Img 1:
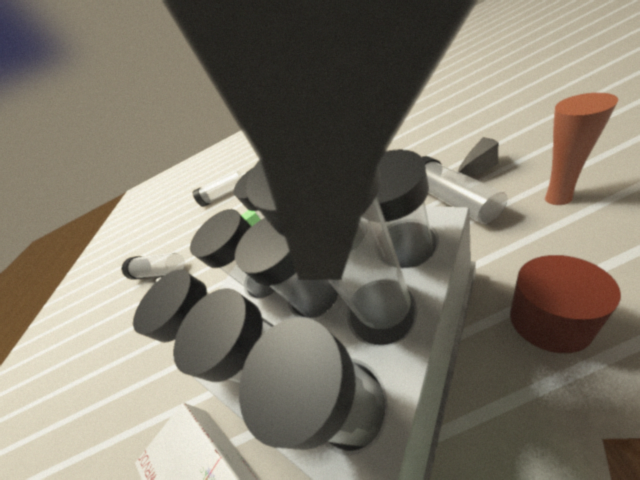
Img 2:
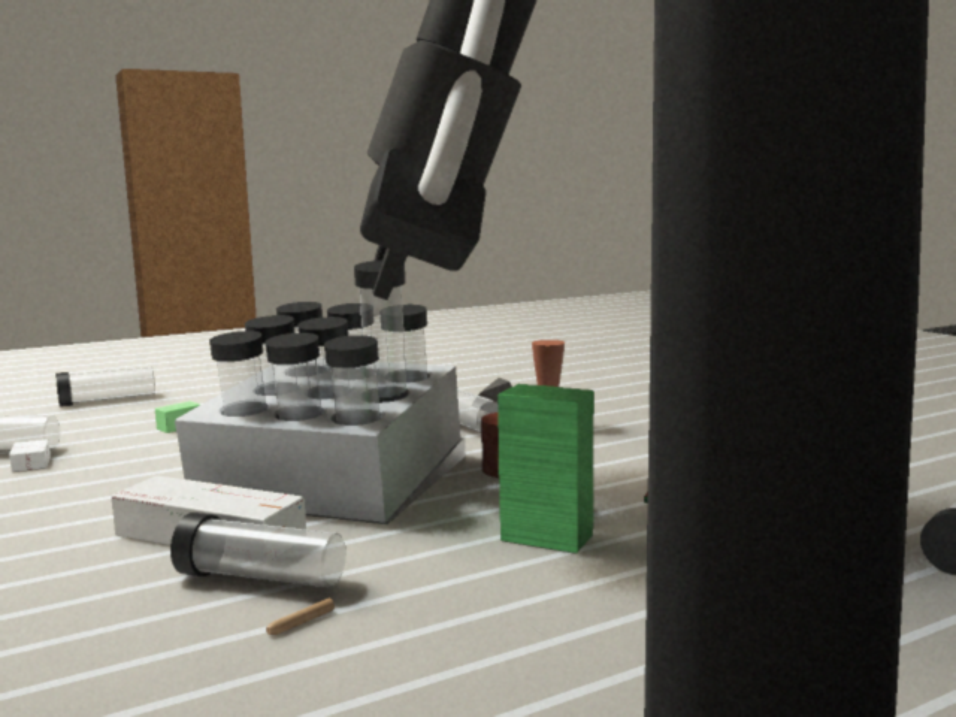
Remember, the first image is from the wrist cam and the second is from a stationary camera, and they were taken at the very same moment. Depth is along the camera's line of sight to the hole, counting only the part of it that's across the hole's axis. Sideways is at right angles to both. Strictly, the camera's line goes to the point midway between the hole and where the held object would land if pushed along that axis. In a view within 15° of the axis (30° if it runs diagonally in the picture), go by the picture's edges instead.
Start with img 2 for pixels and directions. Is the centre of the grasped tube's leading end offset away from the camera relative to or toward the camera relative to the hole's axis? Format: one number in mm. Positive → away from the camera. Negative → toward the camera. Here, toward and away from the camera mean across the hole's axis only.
+3

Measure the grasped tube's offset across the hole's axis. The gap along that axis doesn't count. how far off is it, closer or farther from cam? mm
farther, 3 mm

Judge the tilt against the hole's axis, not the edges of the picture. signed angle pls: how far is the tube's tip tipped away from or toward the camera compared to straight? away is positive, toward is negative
+2°

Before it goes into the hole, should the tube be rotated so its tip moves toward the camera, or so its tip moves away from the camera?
It should be rotated so its tip moves toward the camera.

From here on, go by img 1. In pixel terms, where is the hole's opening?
[379, 310]

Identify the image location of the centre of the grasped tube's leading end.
[381, 301]

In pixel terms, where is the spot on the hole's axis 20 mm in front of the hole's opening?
[364, 286]

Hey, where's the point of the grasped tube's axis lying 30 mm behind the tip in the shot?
[359, 262]

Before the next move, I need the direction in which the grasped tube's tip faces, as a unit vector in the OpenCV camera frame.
[0.39, 0.58, 0.72]

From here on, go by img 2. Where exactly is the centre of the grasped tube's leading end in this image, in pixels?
[386, 391]

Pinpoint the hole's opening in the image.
[384, 394]

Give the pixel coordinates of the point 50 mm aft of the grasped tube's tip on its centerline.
[381, 302]

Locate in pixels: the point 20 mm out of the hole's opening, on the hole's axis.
[381, 359]

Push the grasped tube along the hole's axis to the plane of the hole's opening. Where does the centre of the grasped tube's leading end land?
[386, 392]

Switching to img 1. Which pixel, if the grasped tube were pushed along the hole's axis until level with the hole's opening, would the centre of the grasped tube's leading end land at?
[381, 302]
